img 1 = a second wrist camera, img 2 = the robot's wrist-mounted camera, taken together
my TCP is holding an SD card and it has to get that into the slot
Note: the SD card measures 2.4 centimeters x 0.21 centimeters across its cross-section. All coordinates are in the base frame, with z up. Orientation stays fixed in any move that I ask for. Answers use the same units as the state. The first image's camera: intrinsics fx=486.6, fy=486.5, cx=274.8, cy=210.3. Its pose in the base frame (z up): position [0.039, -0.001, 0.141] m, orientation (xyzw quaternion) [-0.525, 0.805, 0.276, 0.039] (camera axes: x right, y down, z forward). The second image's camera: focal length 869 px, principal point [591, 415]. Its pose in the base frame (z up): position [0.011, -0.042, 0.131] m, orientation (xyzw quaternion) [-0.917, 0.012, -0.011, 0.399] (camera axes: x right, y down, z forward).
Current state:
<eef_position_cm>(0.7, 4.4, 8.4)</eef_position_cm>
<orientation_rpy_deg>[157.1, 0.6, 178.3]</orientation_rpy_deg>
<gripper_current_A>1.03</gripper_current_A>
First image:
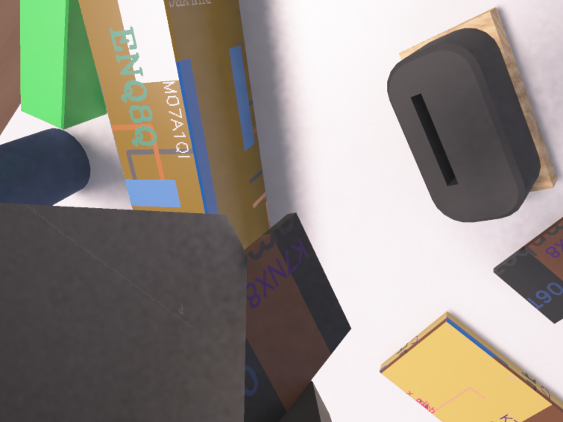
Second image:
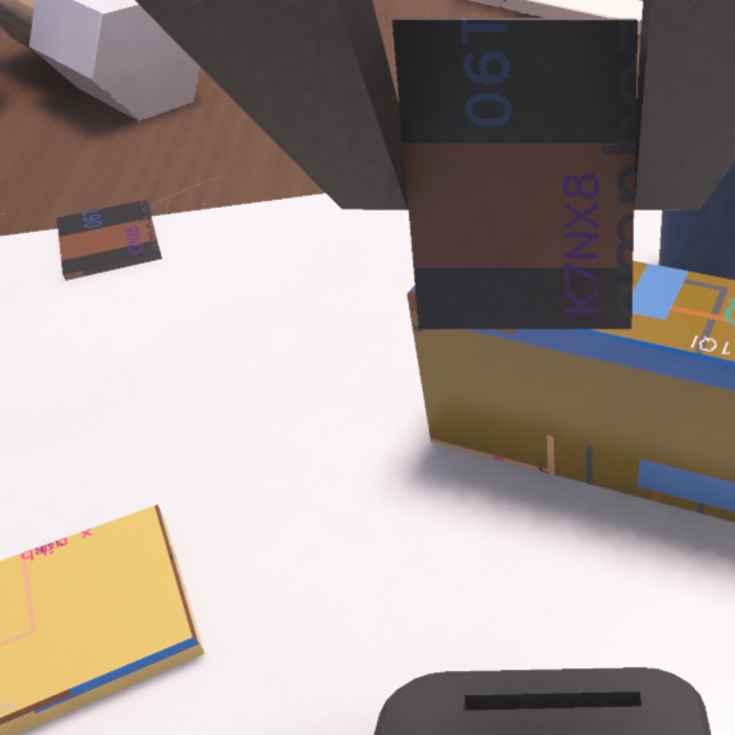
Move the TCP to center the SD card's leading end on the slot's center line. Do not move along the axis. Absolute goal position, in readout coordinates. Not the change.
(0.9, 4.5, 8.4)
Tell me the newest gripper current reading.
1.03 A
